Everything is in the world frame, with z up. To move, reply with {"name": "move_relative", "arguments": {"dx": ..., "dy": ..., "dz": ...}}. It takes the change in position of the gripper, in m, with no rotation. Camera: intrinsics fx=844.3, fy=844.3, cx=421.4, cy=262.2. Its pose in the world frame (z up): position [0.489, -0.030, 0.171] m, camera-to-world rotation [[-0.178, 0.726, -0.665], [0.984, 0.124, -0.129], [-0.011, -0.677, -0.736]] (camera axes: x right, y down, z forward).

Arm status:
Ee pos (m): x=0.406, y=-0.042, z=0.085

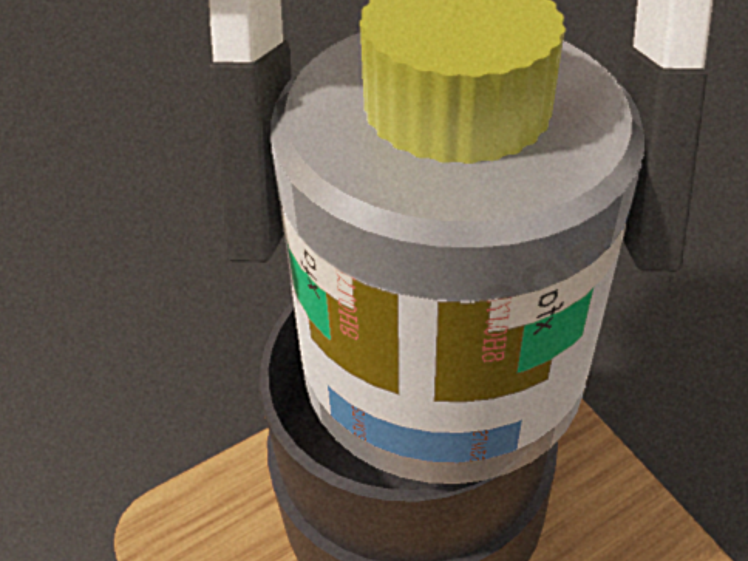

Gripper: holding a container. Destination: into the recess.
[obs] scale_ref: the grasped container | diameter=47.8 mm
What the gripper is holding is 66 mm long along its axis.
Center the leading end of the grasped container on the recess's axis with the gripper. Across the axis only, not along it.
{"name": "move_relative", "arguments": {"dx": -0.001, "dy": -0.006, "dz": 0.000}}
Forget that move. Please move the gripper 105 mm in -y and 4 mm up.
{"name": "move_relative", "arguments": {"dx": 0.000, "dy": -0.105, "dz": 0.004}}
